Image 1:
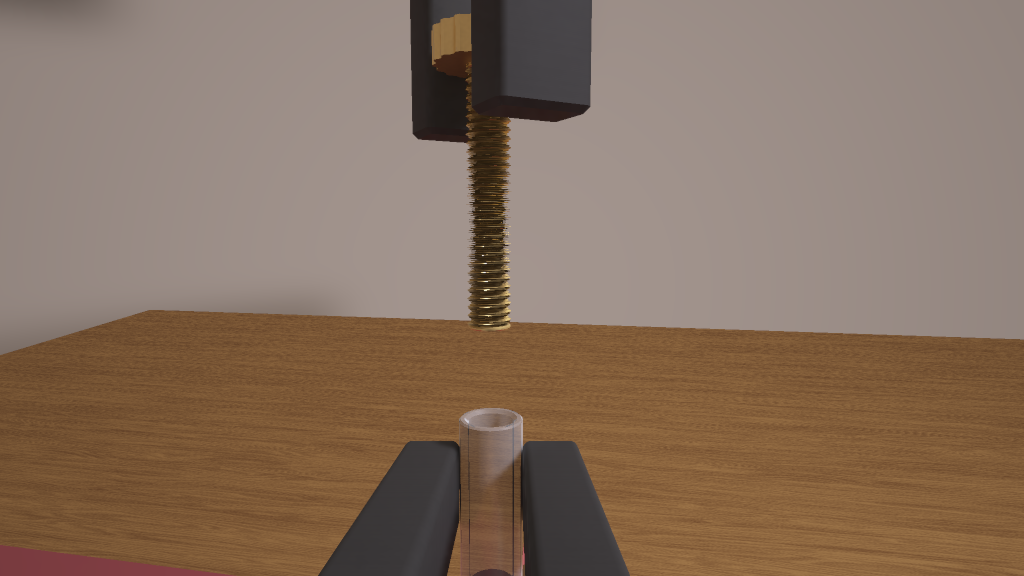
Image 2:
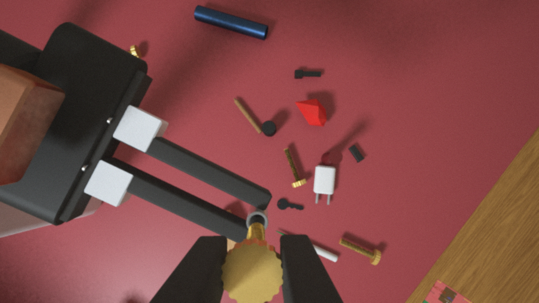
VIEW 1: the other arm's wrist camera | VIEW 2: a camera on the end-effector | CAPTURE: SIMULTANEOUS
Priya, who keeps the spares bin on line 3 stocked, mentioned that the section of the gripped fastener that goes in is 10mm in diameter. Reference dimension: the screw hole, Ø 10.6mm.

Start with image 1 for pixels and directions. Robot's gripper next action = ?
It's lined up and straight, so slide it straight in.
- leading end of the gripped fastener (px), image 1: [489, 327]
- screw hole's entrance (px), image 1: [490, 417]
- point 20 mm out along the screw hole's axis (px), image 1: [490, 332]
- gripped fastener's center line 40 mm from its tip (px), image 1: [488, 147]
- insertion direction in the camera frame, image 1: [0.00, 0.99, 0.11]
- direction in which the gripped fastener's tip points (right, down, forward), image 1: [0.00, 0.99, 0.11]
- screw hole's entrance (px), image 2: [257, 222]
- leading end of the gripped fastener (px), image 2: [256, 230]
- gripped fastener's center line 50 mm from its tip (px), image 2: [253, 261]
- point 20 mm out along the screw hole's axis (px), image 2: [256, 230]
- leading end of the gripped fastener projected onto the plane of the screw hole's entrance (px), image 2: [257, 222]
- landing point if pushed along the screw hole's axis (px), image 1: [489, 417]

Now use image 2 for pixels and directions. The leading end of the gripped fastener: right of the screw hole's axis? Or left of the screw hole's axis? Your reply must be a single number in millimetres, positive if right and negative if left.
0.1

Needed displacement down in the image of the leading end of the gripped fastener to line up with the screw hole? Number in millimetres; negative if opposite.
0.2
